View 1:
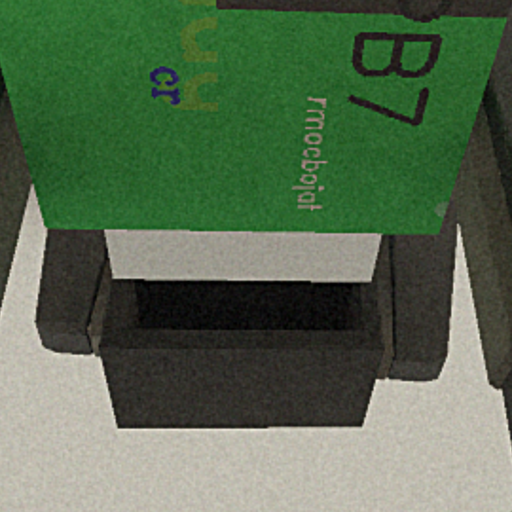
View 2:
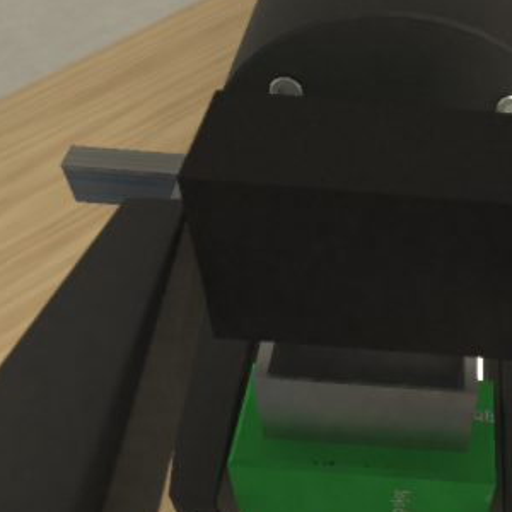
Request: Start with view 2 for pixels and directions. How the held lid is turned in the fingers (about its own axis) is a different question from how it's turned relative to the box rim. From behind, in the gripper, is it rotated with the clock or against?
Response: with
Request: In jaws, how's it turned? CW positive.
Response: +5°
